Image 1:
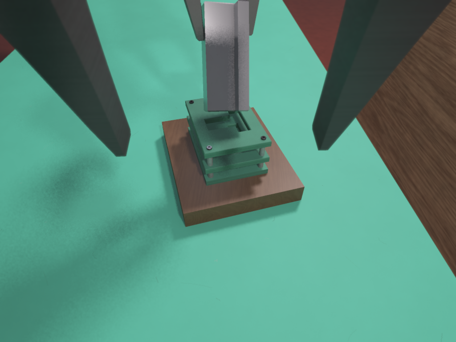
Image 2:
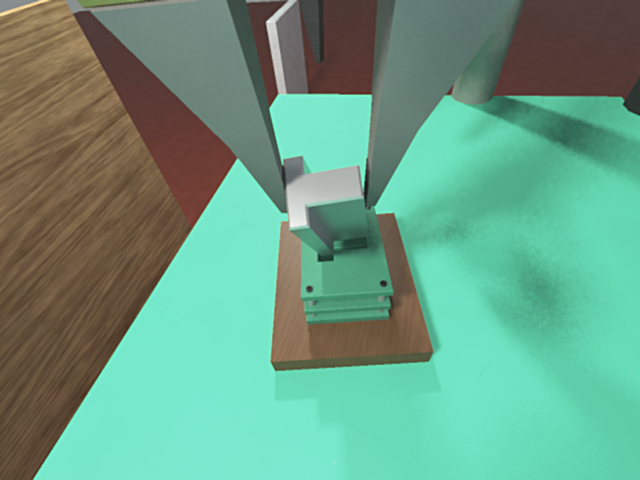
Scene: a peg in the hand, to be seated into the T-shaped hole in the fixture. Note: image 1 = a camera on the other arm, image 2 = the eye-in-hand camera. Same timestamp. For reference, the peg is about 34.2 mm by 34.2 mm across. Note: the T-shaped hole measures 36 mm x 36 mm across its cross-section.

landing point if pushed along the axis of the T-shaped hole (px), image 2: (343, 240)
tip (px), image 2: (343, 229)
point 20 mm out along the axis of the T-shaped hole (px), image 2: (341, 221)
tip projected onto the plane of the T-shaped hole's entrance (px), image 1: (224, 121)
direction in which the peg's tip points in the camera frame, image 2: [0.18, 0.18, 0.97]

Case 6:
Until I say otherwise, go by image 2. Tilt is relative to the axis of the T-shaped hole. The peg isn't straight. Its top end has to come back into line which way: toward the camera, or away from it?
away

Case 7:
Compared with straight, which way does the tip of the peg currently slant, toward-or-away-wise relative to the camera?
Away from the camera
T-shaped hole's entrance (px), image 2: (341, 240)
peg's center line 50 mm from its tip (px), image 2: (333, 209)
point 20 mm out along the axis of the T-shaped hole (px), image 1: (225, 102)
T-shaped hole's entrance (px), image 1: (225, 121)
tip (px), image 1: (224, 111)

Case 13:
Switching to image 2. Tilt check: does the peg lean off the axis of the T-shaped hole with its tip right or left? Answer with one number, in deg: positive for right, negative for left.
6
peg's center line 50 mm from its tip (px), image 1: (223, 51)

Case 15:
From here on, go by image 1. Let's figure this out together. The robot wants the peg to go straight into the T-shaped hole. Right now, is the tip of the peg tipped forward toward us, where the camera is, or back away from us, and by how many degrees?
Forward toward us, 31 degrees.

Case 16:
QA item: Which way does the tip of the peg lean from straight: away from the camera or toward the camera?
The tip leans 31° toward the camera.
